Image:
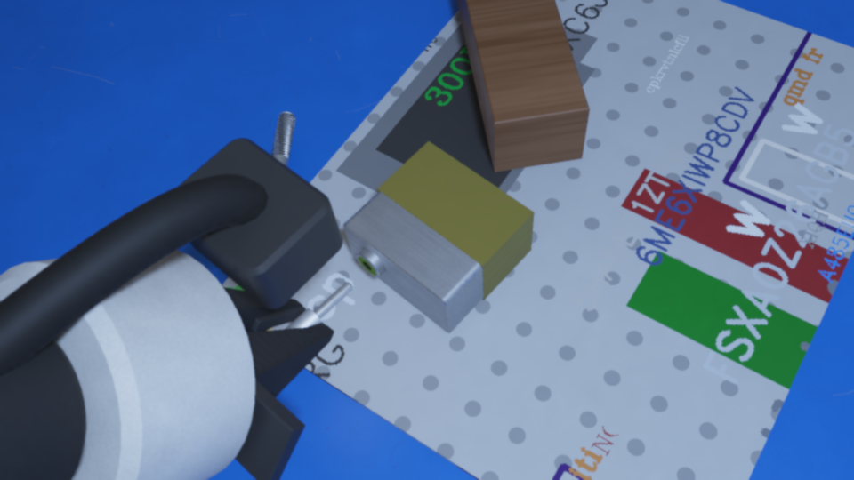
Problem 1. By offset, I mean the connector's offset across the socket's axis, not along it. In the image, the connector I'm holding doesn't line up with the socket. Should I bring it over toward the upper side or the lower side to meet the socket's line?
upper
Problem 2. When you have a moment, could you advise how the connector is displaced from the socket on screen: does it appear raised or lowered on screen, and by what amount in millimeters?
Lowered, 1 mm
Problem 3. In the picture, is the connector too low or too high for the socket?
It's too low in the picture.
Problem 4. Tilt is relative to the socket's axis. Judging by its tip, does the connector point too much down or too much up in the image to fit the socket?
down
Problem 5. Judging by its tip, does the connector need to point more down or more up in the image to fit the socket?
up
